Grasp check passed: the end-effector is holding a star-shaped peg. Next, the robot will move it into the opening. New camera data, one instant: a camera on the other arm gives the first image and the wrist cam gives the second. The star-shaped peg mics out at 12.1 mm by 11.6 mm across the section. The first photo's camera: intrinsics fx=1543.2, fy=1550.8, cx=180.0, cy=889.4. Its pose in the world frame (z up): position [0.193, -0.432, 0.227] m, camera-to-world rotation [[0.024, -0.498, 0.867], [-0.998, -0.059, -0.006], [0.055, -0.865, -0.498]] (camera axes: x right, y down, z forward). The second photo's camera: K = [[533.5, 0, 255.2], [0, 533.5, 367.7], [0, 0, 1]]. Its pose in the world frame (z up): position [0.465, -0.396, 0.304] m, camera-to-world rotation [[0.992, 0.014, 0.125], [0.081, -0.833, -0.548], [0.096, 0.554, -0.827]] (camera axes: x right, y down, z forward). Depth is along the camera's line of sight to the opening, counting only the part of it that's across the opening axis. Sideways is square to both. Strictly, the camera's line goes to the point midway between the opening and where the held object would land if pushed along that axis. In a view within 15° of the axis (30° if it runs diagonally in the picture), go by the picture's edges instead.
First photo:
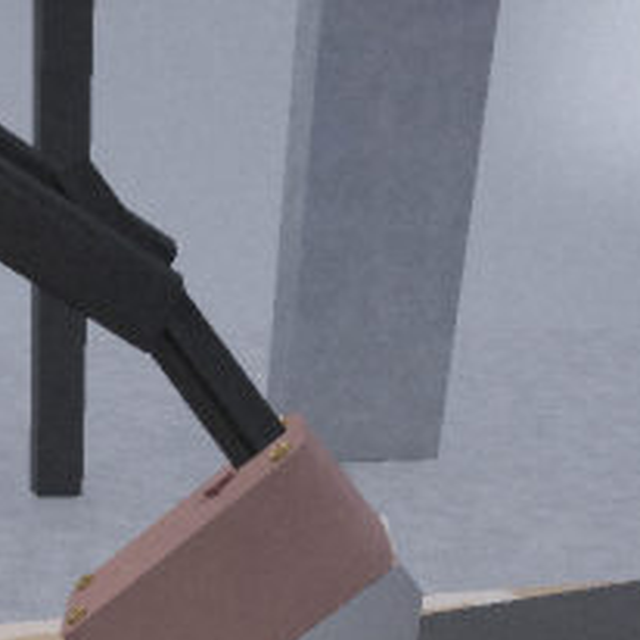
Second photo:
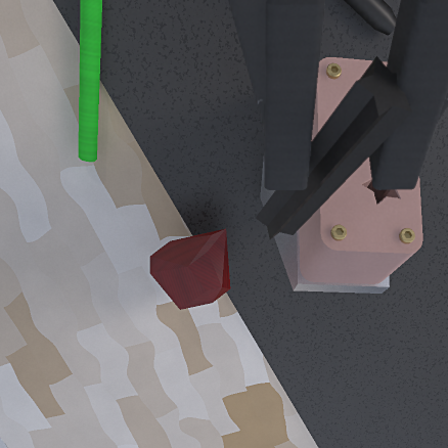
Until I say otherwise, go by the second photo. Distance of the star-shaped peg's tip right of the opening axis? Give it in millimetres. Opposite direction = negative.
-22.5
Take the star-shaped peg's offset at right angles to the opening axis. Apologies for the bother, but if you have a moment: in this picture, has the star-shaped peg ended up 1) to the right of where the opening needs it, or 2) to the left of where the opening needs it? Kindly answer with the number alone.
2
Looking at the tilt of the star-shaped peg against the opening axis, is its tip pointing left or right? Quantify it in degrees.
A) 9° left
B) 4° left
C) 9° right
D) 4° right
A
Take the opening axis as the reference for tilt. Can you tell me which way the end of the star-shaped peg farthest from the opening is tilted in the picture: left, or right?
Right
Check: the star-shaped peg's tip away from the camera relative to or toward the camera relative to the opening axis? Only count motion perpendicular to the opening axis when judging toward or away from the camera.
toward
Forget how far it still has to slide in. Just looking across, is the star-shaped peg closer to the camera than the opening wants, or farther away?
closer
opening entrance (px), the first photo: [217, 487]
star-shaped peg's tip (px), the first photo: [262, 450]
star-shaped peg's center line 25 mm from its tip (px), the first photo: [182, 339]
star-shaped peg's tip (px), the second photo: [276, 220]
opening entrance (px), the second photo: [382, 185]
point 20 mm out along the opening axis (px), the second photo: [408, 150]
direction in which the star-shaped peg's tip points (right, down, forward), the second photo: [-0.30, 0.14, 0.94]
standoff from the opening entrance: 7.7 mm
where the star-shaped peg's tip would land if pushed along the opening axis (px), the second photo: [272, 231]
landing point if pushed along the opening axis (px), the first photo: [287, 481]
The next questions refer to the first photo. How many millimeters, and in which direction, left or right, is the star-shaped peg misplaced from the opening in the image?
11.6 mm, right
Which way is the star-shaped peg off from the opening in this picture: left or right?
right
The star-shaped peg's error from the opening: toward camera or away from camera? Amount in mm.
Toward camera, 37.9 mm.
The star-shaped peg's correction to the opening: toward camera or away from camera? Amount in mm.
Away from camera, 37.9 mm.
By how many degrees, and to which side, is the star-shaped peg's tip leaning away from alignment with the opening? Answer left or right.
2 degrees, left
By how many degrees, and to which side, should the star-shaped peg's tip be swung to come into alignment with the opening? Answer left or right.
2 degrees, right
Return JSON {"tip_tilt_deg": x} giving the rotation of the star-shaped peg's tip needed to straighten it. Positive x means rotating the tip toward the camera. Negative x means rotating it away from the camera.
{"tip_tilt_deg": -10}
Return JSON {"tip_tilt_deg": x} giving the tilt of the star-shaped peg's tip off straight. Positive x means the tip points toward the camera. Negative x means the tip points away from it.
{"tip_tilt_deg": 10}
